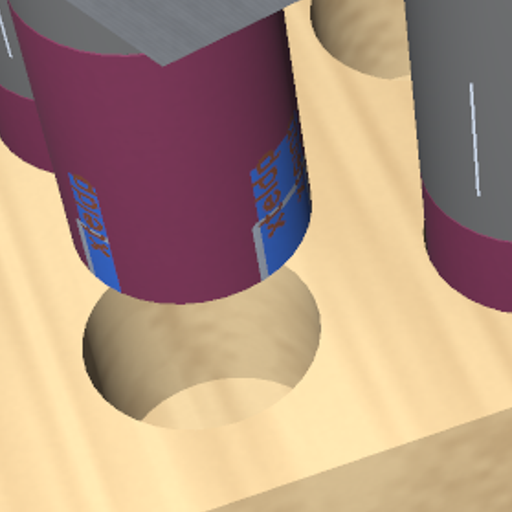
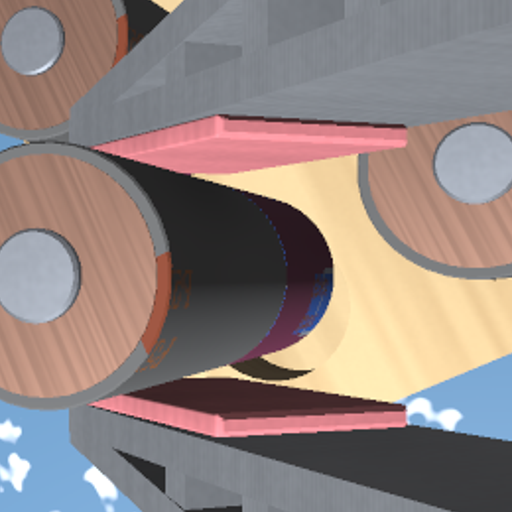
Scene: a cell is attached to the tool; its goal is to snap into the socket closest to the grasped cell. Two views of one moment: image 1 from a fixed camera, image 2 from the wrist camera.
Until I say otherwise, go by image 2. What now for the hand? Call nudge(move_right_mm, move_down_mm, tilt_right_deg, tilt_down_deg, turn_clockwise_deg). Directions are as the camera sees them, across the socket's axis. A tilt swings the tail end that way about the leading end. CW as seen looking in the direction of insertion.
nudge(-0.1, 4.2, 0, 0, 0)
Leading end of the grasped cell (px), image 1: (192, 215)
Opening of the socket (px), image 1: (201, 334)
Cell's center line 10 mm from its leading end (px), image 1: (175, 135)
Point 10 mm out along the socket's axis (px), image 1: (186, 262)
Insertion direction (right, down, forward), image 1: [0.00, 0.62, 0.78]
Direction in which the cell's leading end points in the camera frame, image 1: [0.00, 0.62, 0.78]
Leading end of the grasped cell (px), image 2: (253, 275)
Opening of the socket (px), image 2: (271, 305)
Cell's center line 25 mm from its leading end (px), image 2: (201, 275)
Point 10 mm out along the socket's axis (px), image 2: (255, 307)
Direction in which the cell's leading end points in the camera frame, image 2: [0.45, 0.00, 0.89]
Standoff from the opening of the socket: 1.14 cm
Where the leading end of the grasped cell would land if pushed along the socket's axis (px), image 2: (272, 275)
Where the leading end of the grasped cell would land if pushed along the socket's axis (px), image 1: (209, 298)
